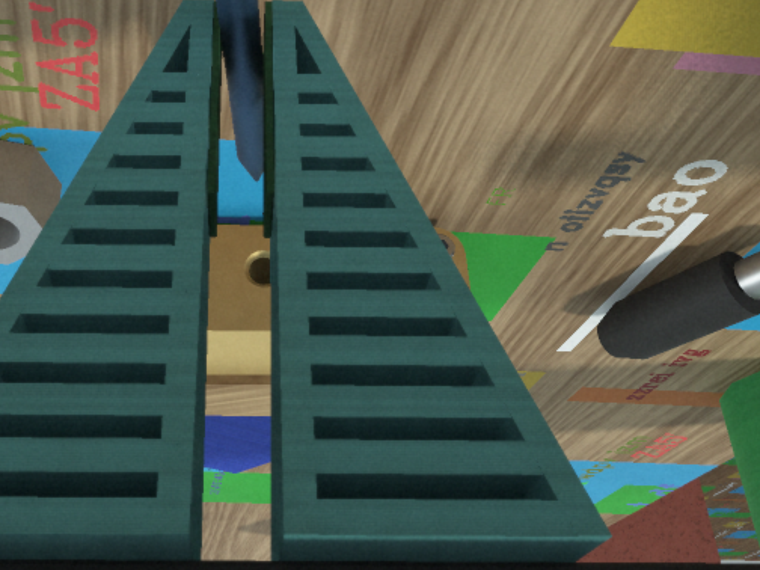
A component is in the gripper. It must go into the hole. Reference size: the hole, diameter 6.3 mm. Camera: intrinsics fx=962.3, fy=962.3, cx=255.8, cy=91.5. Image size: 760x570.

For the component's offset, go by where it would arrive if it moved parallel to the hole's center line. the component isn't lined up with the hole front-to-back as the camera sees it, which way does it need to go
back, away from the camera
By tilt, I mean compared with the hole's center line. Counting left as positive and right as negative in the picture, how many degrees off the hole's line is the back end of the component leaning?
4°
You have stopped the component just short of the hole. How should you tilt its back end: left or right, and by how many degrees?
Right, 4°
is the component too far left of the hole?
yes
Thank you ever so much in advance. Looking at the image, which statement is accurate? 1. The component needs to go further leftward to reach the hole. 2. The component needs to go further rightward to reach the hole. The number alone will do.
2
